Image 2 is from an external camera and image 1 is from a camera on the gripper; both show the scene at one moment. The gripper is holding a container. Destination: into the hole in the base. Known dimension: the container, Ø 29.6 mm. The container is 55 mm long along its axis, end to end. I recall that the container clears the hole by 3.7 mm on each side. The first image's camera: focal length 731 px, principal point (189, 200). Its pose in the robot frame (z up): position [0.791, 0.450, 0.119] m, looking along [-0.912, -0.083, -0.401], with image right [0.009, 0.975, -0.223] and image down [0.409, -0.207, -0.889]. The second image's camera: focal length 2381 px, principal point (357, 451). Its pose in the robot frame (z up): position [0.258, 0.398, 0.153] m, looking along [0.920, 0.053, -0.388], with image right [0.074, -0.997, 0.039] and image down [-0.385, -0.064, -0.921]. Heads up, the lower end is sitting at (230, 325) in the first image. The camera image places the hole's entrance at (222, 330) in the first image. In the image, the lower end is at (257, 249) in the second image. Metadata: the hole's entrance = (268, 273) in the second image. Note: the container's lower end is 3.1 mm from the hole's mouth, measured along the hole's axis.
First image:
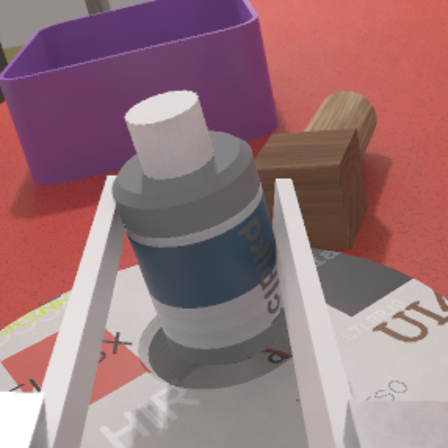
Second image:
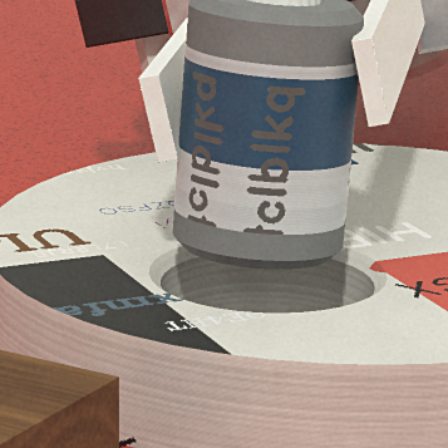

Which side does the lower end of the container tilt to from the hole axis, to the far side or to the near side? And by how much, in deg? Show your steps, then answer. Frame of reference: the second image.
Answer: If it were straight, the container would be seen about 72° from end-on
It's seen about 76° from end-on
Its rear end leans 76 - 72 = 4° to the far side, so its lower end points to the near side
Answer: 4° to the near side

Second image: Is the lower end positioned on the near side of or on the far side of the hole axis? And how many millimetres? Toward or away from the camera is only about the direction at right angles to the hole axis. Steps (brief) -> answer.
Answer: The second image: lower end at (257, 249), hole at (268, 273)
The first image: lower end at (230, 325), hole at (222, 330)
Let g be the gap along the axis, d the offset away from the second image's camera, and s the offset to the right in the second image
s ≈ -2.0 mm
In the second image it looks 4.0 mm out along the axis: 0.95 g + 0.32 d = 4.0
In the first image it looks 0.7 mm out along the axis: 0.83 g - 0.56 d - 0.01 s = 0.7
Solving: g = 3.1 mm, d = 3.4 mm
Answer: 3.4 mm to the far side

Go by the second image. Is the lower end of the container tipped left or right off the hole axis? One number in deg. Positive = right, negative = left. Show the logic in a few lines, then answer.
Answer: Lower end at (257, 249)
30 mm back along its center line: (271, 78)
If it were straight, that would be at (260, 80)
The difference has a component of 10.1 px right
At about 5.92 px/mm, that's 10.1 / 5.92 = 1.7 mm
Its rear end leans asin(1.7 / 30) = 3° that way, so its lower end points left
Answer: -3

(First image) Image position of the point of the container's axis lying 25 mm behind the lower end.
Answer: (202, 235)

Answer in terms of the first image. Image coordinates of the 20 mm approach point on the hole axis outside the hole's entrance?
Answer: (204, 257)

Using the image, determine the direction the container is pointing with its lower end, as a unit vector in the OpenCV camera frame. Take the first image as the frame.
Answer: [0.27, 0.84, 0.46]

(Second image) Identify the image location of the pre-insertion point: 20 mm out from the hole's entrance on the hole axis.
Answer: (271, 160)

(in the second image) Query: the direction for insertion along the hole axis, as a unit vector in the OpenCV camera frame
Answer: [-0.04, 0.92, 0.39]

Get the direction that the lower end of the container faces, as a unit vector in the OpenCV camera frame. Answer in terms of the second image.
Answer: [-0.09, 0.94, 0.32]

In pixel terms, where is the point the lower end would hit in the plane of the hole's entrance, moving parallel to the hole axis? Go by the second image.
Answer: (256, 266)

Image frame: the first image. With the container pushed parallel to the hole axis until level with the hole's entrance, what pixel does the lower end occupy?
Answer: (233, 336)

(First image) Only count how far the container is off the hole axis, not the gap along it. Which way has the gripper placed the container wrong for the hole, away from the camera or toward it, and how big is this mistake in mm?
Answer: Toward the camera, 3.3 mm.

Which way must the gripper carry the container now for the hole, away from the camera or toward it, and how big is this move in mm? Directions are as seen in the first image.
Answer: Away from the camera, 3.3 mm.
